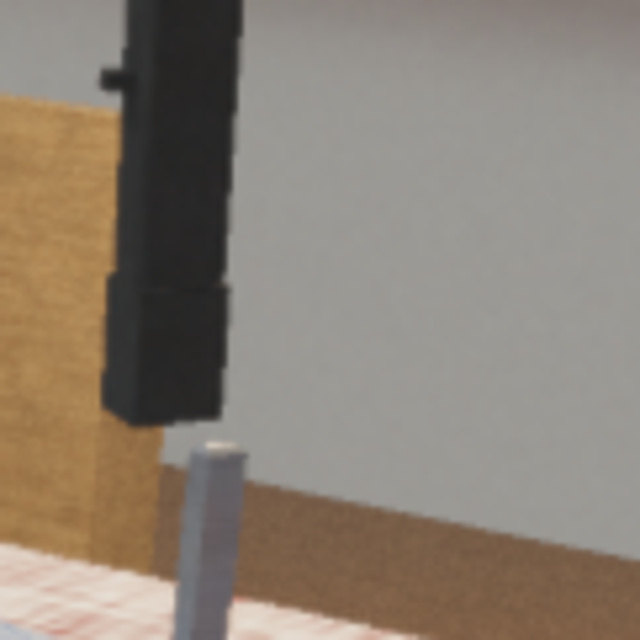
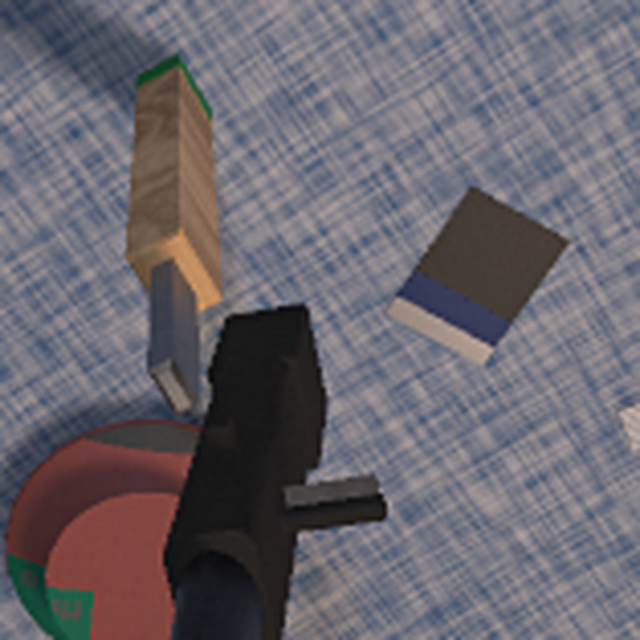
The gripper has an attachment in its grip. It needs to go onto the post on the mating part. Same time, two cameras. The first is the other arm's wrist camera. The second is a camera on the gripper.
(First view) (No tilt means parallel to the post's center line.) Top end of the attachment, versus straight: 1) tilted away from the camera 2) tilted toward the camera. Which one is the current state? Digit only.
2
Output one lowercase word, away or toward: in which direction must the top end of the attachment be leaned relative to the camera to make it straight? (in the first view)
away
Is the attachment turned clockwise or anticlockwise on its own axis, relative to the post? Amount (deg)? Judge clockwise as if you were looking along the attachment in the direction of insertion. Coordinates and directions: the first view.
clockwise, 16 degrees
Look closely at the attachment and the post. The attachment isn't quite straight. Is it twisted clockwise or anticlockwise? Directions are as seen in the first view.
clockwise
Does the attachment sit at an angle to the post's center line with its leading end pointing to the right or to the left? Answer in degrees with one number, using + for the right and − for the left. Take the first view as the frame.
2
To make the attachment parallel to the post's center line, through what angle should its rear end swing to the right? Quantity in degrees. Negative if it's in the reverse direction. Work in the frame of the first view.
2
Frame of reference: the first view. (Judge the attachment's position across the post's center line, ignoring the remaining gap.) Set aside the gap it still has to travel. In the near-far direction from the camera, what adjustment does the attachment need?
Move it nearer the camera.
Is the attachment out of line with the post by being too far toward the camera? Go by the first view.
No
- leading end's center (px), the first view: (161,413)
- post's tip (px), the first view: (219,444)
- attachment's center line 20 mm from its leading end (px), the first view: (170,254)
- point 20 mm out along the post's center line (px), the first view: (237,277)
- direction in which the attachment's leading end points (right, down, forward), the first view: [-0.10, 0.94, 0.33]
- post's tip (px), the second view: (174,390)
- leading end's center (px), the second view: (277,361)
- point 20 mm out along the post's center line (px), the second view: (174,478)
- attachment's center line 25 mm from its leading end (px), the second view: (256,451)
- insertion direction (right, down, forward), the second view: [0.00, -0.37, 0.93]
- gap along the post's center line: 0.13 cm
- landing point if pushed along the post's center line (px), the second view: (276,356)
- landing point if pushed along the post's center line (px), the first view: (160,423)
